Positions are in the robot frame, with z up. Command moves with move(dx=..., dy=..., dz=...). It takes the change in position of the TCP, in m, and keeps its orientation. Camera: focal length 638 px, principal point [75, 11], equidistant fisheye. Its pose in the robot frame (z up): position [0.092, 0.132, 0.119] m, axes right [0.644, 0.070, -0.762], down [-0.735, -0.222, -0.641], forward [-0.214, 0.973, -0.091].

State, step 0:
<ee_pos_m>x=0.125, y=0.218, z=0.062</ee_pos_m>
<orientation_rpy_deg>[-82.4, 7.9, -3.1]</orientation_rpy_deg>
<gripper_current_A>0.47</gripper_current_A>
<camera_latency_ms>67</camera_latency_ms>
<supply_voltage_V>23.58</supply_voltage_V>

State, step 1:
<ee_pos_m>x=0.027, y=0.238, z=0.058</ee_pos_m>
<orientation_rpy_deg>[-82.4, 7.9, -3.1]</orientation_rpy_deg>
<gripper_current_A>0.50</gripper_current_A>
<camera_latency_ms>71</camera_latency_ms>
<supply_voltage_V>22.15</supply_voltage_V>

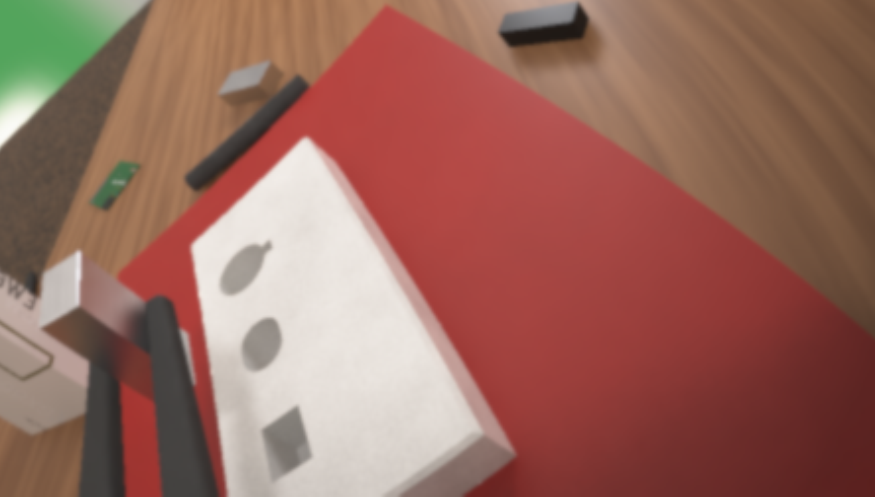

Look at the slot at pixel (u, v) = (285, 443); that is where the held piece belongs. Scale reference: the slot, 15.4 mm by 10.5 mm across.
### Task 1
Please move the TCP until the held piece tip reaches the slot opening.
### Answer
move(dx=0.008, dy=-0.015, dz=-0.024)
